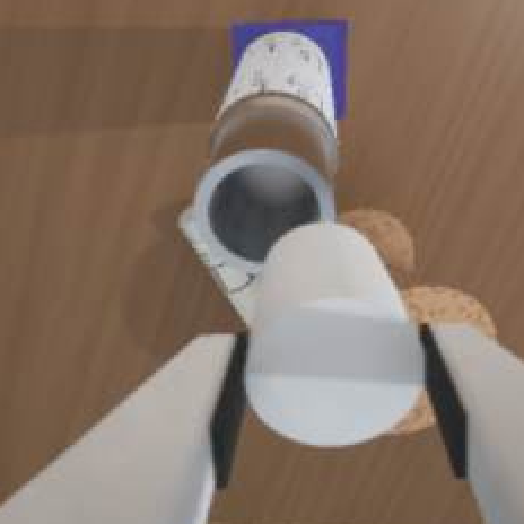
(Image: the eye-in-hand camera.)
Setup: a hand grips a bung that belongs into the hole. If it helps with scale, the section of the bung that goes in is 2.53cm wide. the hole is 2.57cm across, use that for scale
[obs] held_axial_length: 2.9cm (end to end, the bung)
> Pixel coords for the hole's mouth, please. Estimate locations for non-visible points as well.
(264, 215)

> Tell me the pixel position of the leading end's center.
(321, 275)

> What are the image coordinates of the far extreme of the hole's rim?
(262, 263)

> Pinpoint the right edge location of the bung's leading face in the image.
(380, 277)

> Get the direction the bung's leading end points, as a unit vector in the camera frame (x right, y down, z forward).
[-0.06, -0.38, 0.92]

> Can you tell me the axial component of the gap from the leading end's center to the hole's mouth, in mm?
26.6 mm

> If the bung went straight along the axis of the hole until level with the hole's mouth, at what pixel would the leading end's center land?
(320, 212)

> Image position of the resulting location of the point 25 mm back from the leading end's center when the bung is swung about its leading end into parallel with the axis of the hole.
(324, 364)

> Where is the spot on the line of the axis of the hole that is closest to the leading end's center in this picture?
(255, 279)

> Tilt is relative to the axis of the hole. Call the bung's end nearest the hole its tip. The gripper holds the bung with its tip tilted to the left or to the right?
The tip is tilted to the left.

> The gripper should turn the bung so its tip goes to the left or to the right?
So the tip goes to the right.

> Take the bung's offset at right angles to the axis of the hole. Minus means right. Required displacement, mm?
12.6 mm

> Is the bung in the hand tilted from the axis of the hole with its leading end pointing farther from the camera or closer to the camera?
farther

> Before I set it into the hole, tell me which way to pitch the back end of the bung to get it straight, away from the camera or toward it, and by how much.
Away from the camera by 3°

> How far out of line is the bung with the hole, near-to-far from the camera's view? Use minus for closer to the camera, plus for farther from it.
-1.5 mm

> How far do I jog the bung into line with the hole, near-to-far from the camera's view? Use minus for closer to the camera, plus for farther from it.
+1.5 mm
